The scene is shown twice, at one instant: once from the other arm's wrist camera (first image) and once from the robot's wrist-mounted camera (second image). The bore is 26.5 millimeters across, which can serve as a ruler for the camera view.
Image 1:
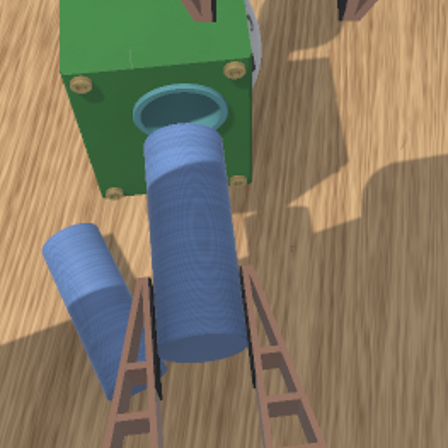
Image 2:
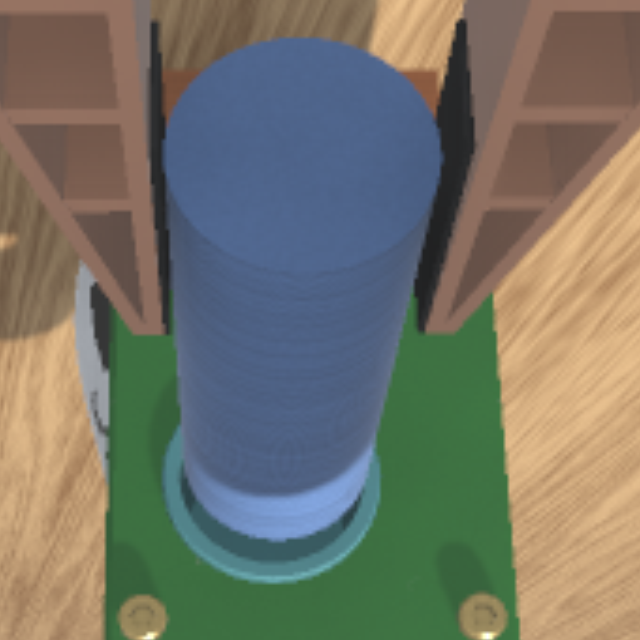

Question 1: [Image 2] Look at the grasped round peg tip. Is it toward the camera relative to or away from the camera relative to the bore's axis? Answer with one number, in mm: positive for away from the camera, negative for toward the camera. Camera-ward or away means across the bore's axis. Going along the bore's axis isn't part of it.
-1.8
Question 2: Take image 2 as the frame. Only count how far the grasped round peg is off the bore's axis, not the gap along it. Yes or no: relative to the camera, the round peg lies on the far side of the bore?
No
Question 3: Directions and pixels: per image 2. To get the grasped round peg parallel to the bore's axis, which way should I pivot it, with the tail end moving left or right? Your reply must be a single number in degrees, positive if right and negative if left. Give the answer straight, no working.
1
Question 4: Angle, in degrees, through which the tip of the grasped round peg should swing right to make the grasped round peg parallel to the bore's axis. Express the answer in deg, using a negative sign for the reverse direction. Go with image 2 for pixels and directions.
-1
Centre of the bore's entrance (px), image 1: (180, 115)
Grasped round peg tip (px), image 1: (183, 144)
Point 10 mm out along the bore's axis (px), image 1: (183, 141)
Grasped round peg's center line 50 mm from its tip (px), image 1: (197, 292)
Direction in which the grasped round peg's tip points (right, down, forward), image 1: [-0.12, -0.85, 0.51]
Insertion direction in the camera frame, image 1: [-0.11, -0.85, 0.51]
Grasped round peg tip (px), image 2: (276, 452)
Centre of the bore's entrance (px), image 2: (271, 475)
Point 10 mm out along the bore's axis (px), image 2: (275, 446)
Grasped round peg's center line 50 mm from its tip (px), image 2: (293, 250)
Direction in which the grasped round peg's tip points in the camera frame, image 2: [0.00, 0.33, 0.94]
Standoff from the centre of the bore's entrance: 12.3 mm
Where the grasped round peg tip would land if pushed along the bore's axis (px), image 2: (272, 487)
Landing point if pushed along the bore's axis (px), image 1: (180, 112)
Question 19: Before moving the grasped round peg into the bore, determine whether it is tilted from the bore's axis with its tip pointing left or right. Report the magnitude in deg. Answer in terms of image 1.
Left, 1°
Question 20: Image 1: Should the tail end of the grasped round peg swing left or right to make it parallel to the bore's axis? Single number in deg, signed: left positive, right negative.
1
